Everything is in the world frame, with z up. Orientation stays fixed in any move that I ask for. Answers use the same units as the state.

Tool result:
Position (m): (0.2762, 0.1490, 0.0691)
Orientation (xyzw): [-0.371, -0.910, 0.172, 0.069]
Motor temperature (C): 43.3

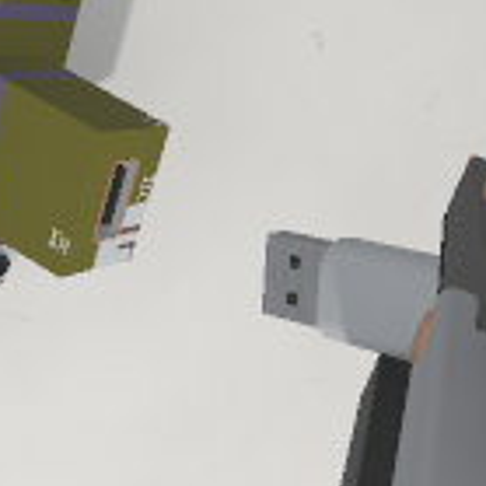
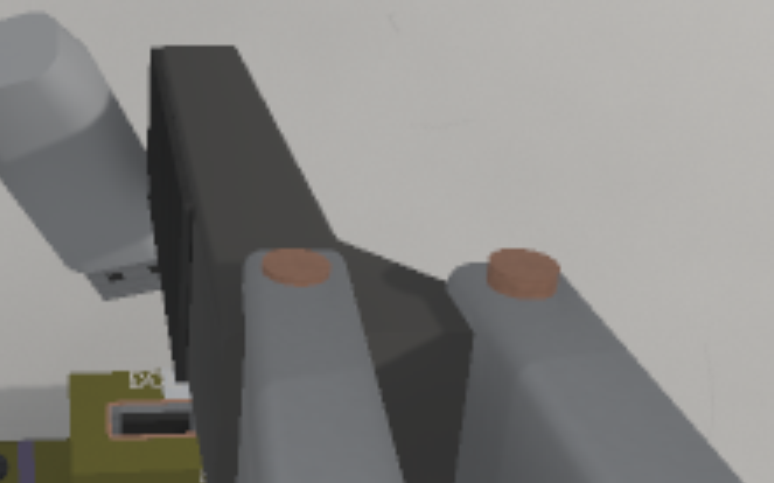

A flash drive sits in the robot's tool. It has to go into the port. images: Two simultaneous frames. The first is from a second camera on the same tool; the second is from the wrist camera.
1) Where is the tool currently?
(0.2762, 0.1490, 0.0691)
